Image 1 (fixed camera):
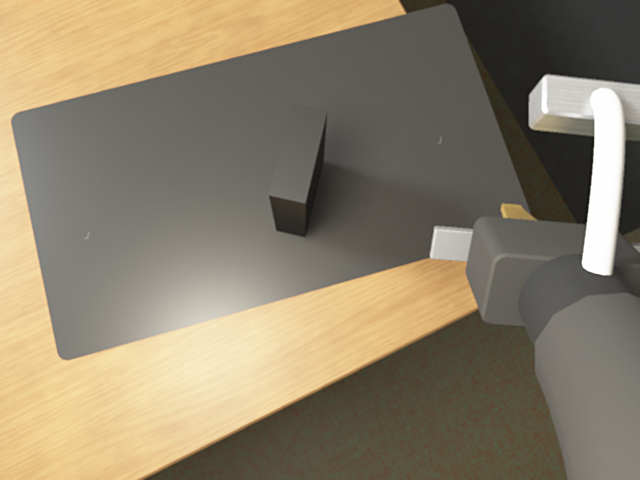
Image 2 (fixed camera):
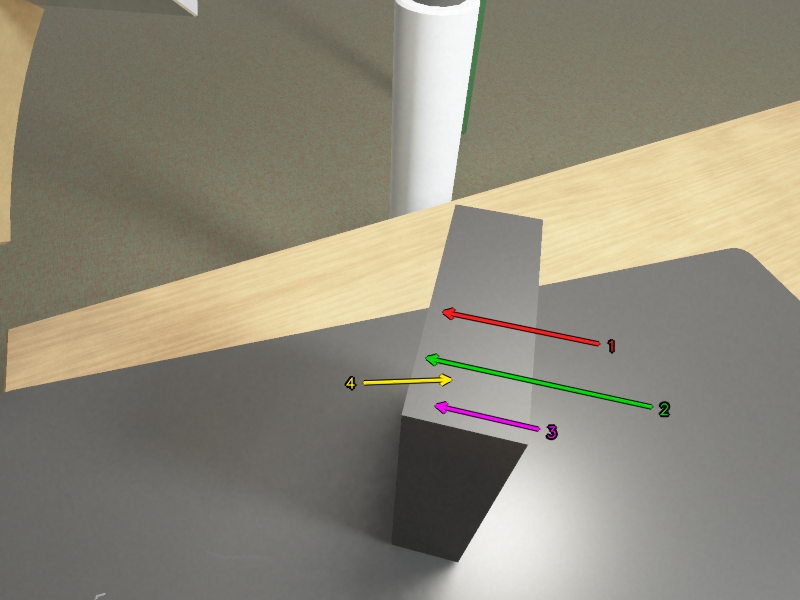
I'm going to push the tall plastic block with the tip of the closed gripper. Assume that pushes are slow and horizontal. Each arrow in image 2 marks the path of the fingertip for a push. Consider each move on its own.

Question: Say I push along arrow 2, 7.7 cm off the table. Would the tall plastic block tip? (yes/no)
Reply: yes

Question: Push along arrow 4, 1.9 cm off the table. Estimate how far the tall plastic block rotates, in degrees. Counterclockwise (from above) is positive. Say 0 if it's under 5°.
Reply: -20

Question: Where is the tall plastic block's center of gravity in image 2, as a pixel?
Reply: (456, 404)
